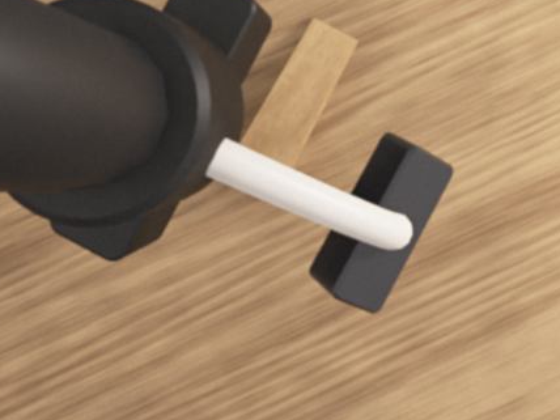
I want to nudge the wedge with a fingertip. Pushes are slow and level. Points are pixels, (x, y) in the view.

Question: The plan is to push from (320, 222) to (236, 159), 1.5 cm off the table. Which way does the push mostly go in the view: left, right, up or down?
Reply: left

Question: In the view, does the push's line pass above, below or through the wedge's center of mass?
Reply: Below it

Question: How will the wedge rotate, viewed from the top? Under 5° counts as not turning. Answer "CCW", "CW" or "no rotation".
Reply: CW
